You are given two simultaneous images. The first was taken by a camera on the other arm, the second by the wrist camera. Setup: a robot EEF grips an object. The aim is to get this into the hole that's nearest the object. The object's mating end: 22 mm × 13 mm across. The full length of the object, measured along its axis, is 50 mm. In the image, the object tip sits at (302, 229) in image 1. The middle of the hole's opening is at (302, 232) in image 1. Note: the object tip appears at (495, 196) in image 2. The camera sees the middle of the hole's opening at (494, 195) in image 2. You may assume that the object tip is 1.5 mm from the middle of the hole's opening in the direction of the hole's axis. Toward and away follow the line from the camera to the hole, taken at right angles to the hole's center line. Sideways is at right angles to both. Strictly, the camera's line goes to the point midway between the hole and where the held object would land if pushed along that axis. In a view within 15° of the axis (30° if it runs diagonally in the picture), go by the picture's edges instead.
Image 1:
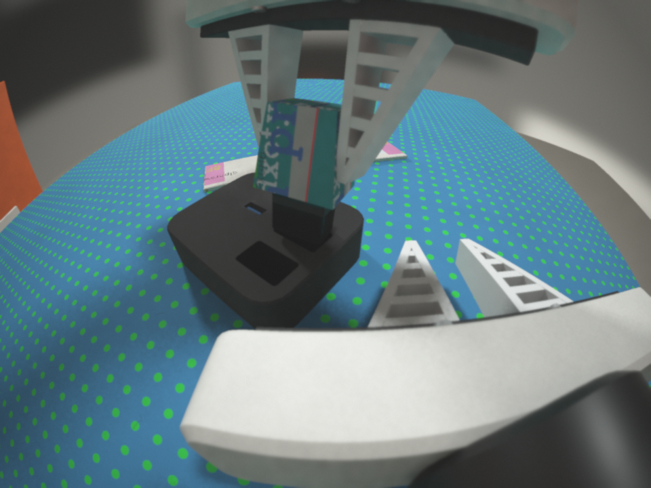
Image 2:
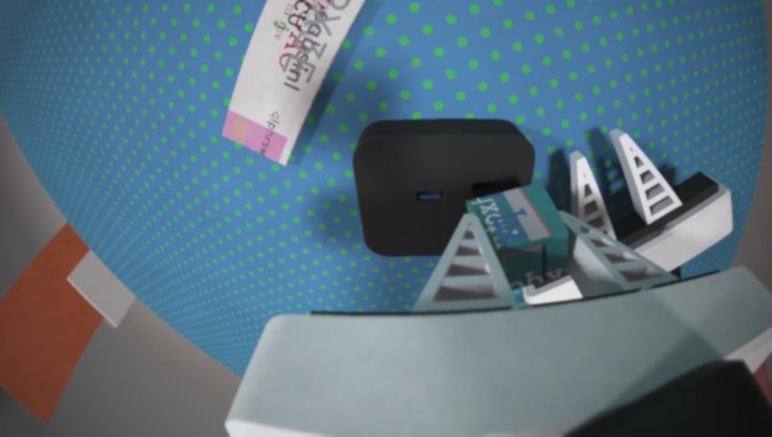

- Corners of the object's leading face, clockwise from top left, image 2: (471, 190), (515, 179), (518, 203), (476, 214)
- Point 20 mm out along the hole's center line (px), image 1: (299, 190)
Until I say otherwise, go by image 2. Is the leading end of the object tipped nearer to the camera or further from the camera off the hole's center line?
Further
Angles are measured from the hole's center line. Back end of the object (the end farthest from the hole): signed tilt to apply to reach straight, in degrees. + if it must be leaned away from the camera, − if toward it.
7°
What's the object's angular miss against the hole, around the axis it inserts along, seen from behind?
14 degrees counterclockwise
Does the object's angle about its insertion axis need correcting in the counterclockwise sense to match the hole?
No.
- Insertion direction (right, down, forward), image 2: [0.06, -0.59, 0.80]
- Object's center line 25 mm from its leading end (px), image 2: (511, 224)
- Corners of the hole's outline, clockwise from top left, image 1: (271, 230), (293, 215), (334, 234), (313, 253)
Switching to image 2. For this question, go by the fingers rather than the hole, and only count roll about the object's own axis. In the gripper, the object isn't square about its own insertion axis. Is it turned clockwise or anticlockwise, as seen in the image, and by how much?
anticlockwise, 14°
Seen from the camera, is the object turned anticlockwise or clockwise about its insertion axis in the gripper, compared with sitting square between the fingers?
Anticlockwise
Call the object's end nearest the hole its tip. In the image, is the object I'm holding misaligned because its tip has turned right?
No
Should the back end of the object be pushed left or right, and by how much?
Left, 5°
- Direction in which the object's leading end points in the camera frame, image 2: [0.05, -0.47, 0.88]
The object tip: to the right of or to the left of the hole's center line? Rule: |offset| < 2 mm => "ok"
ok
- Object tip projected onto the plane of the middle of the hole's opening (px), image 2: (494, 195)
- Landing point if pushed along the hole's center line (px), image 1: (302, 232)
